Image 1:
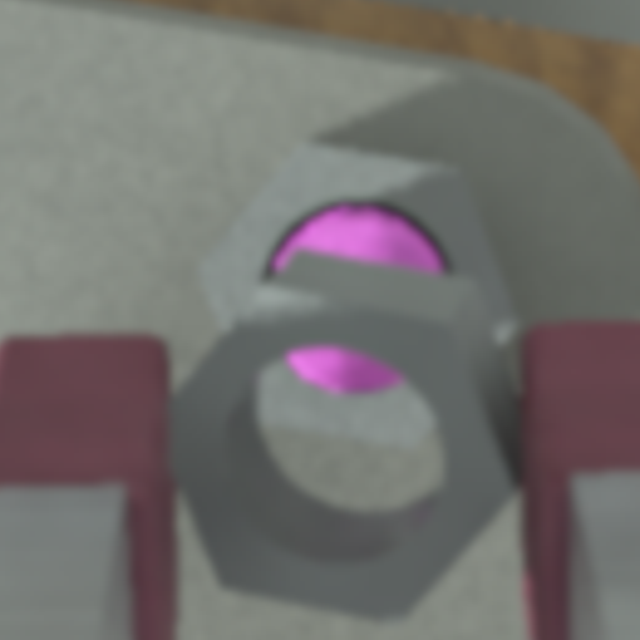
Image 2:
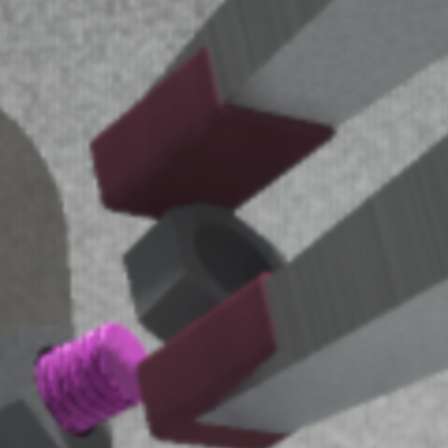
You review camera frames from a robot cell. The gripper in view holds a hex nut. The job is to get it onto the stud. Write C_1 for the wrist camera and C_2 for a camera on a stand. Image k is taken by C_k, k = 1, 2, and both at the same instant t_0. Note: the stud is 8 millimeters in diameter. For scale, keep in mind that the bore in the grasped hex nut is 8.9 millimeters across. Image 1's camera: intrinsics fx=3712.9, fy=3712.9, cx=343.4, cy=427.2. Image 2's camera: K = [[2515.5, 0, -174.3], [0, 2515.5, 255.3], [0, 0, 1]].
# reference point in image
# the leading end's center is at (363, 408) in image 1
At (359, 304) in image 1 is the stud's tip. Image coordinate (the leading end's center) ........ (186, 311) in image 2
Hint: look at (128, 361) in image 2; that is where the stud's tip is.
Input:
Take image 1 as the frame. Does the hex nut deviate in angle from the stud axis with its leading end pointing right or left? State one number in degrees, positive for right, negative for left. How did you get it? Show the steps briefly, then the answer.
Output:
Leading end at (363, 408)
10 mm back along its center line: (316, 483)
If it were straight, that would be at (365, 429)
The difference has a component of 48.8 px left
At about 25.96 px/mm, that's 48.8 / 25.96 = 1.9 mm
Its tail end leans asin(1.9 / 10) = 11° that way, so its leading end points right
Final answer: 11
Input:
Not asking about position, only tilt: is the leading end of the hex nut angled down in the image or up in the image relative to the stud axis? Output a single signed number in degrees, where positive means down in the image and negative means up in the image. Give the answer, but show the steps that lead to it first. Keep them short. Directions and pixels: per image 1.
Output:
Leading end at (363, 408)
10 mm back along its center line: (316, 483)
If it were straight, that would be at (365, 429)
The difference has a component of 54.9 px down in the image
At about 25.85 px/mm, that's 54.9 / 25.85 = 2.1 mm
Its tail end leans asin(2.1 / 10) = 12° that way, so its leading end points up in the image
Final answer: -12
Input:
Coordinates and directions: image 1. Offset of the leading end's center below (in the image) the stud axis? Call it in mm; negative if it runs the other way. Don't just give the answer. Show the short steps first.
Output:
Leading end at (363, 408), stud at (359, 304)
Gap along the axis ≈ 9.1 mm
Pushed straight on, it lands at (361, 391)
Its miss has a component of 87.0 px down in the image
Scale that way ≈ 22.93 px/mm
Offset = 87.0 / 22.93 = 3.8 mm
Final answer: 3.8
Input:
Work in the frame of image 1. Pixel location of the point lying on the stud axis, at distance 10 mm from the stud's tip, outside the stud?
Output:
(360, 317)
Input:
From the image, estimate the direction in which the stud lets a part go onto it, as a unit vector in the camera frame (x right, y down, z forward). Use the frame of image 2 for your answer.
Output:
[-0.72, 0.40, 0.56]
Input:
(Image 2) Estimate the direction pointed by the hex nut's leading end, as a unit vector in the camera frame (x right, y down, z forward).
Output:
[-0.53, 0.61, 0.60]
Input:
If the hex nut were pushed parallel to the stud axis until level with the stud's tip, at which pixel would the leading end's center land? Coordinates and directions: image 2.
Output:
(103, 352)
